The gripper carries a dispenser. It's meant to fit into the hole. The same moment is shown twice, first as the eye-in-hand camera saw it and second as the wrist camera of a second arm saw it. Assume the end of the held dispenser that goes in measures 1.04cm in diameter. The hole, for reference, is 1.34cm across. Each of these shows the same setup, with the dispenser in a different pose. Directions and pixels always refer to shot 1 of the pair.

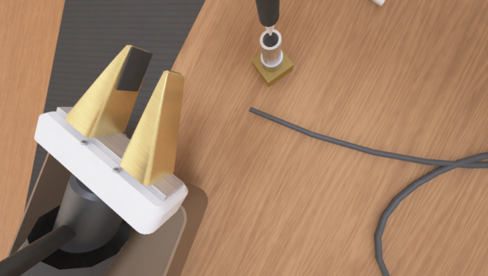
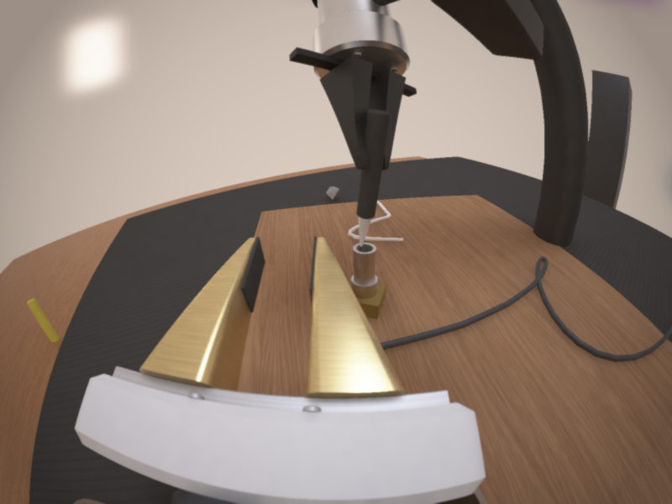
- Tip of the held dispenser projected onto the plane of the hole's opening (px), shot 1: [270, 34]
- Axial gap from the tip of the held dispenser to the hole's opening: 0.3 mm

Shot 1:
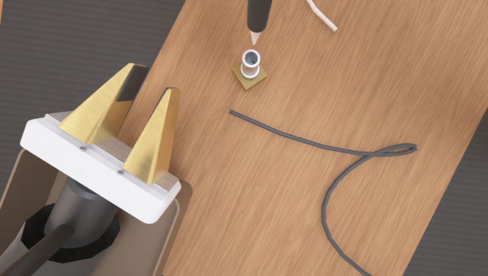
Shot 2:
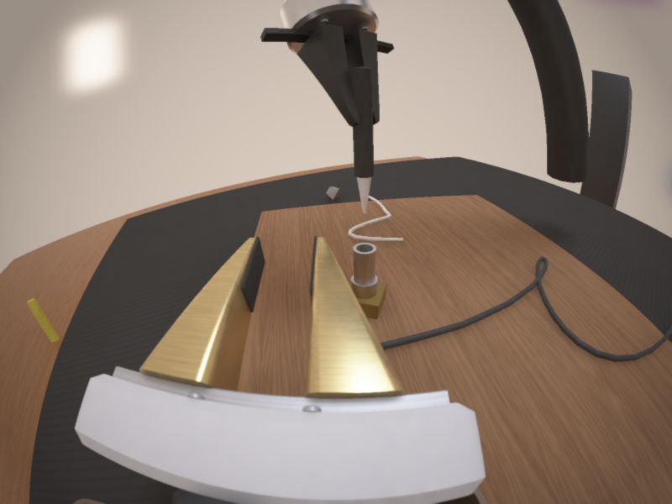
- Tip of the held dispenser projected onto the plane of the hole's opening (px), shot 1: [252, 57]
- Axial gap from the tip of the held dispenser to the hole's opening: 28.4 mm

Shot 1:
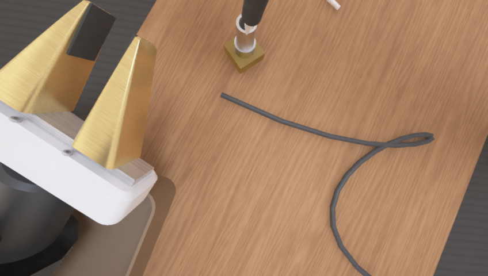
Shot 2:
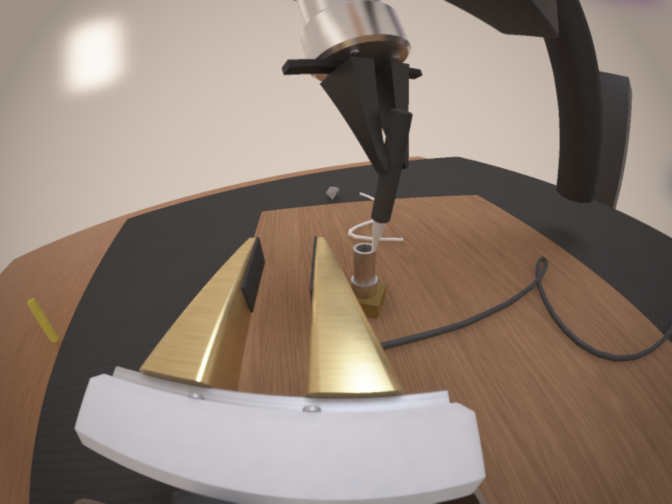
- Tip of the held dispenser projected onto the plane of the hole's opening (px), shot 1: [246, 34]
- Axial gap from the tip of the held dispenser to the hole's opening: 1.1 mm

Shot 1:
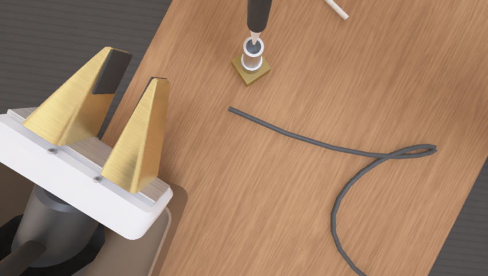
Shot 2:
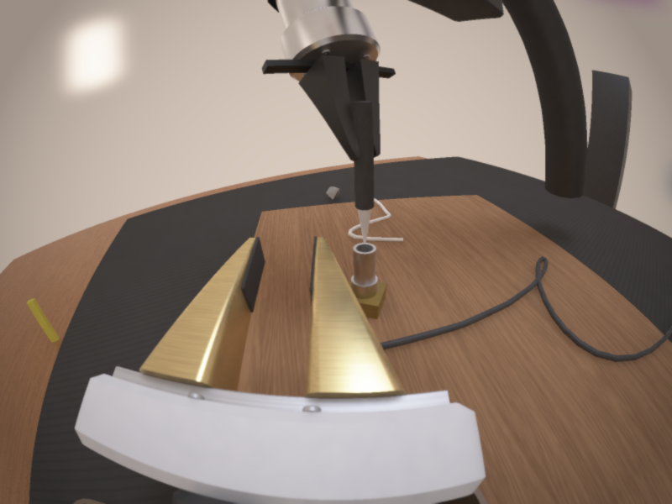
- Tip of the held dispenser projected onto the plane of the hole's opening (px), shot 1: [253, 46]
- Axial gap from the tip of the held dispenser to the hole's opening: 5.3 mm

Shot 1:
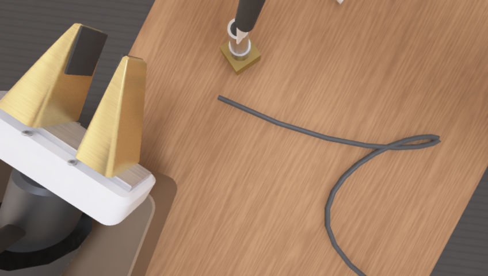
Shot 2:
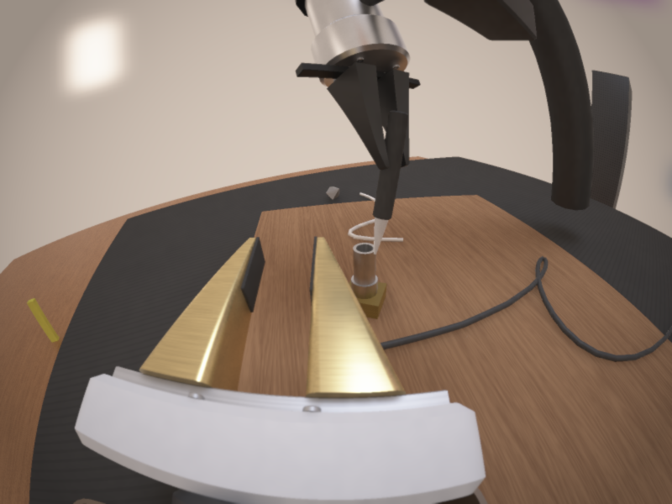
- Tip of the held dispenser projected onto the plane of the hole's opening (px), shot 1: [237, 43]
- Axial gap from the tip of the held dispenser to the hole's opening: 0.4 mm

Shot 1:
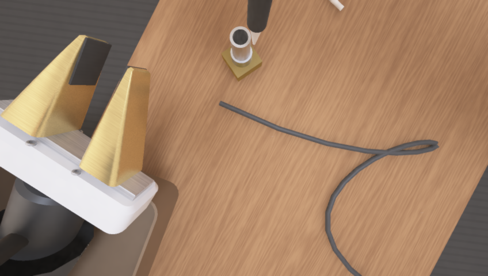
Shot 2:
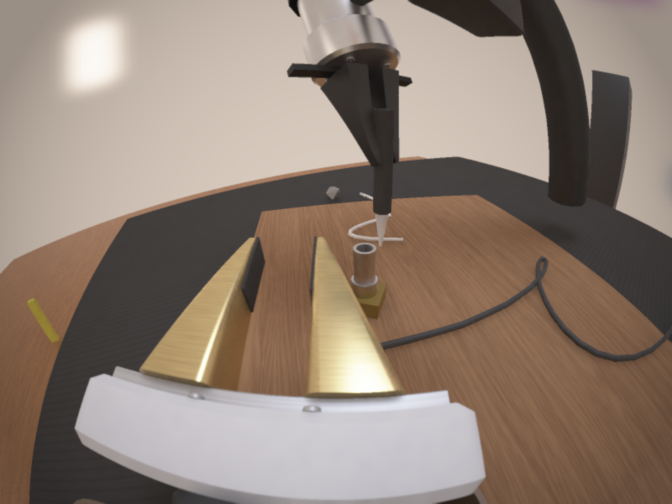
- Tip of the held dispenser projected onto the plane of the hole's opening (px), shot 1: [253, 43]
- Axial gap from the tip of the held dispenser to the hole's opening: 0.2 mm
